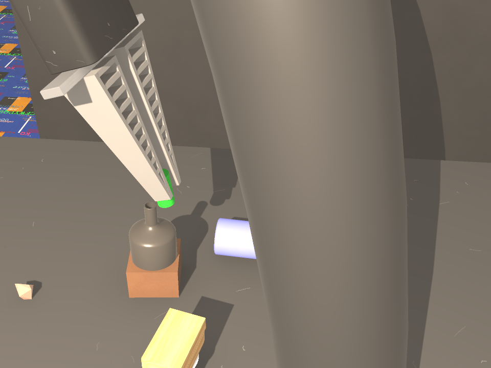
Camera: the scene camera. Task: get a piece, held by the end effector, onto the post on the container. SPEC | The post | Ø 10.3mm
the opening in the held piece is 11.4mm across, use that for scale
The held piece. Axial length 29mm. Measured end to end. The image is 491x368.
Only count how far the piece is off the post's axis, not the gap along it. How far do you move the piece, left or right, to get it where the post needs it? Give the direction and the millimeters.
13.2 mm left
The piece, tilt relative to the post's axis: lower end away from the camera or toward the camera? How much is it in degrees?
0 deg
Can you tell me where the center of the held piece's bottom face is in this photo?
[166, 202]
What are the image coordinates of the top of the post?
[150, 205]
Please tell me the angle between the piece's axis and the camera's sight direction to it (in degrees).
53 deg
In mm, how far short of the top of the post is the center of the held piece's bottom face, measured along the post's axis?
1.8 mm
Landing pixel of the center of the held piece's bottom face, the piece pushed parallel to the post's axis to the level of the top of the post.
[166, 204]
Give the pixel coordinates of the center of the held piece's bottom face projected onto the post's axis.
[150, 203]
